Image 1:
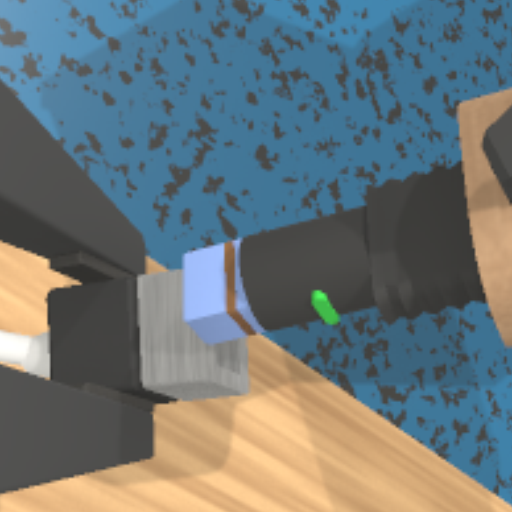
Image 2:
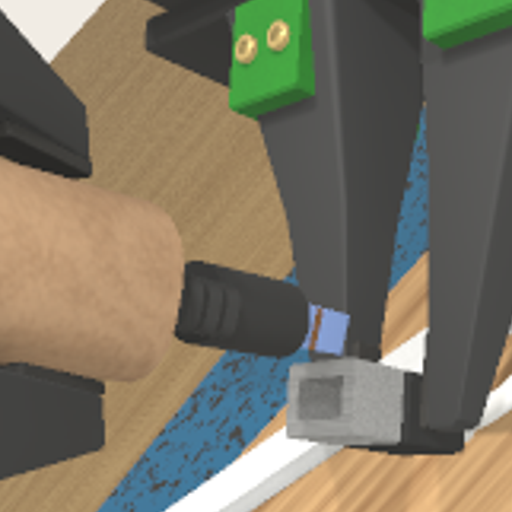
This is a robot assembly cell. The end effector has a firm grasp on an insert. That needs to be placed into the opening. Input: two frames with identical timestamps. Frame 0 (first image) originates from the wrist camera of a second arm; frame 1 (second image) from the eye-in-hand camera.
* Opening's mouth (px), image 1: [226, 332]
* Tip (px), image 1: [194, 300]
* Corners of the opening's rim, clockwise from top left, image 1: [213, 288], [236, 301], [240, 374], [216, 365]
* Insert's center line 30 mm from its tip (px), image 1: [436, 240]
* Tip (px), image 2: [322, 328]
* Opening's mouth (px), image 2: [319, 398]
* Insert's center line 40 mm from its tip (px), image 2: [75, 278]
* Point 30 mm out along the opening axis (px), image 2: [129, 361]
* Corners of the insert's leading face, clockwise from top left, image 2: [304, 304], [349, 316], [341, 353], [297, 340]
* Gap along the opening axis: 1.2 mm
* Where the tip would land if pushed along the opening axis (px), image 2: [329, 330]
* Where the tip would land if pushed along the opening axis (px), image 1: [185, 301]

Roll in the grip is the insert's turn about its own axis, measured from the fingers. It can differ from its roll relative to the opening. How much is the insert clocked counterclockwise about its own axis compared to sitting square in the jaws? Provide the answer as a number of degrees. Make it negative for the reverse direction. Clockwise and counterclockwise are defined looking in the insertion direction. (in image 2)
-20.4

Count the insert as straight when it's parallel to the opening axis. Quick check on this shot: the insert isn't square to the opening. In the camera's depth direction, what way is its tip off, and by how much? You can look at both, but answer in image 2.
Away from the camera, 7.4°

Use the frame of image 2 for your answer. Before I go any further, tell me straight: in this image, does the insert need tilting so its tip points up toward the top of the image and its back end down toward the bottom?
No

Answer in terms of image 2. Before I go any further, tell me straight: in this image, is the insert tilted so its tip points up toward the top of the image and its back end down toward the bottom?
Yes

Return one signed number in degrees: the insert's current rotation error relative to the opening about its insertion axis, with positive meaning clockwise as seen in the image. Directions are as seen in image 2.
15.9
